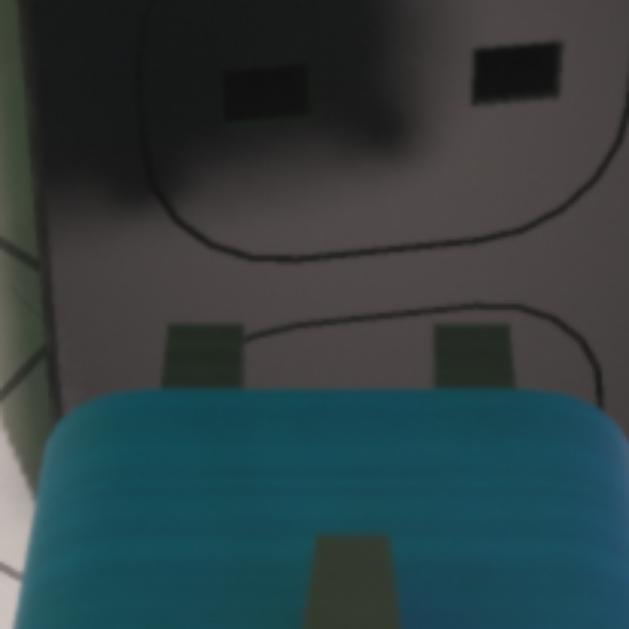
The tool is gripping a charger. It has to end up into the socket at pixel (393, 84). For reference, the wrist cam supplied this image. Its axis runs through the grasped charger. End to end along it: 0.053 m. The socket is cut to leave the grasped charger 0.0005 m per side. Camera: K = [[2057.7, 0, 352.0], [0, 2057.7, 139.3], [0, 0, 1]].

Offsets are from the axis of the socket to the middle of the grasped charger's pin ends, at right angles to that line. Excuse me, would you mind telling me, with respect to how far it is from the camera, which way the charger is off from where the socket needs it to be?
Too far from the camera
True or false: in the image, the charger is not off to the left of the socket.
False
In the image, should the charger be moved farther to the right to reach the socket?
Yes
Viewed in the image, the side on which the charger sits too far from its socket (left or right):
Left
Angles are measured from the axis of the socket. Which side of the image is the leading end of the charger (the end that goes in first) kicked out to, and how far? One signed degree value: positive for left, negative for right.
-11.6°
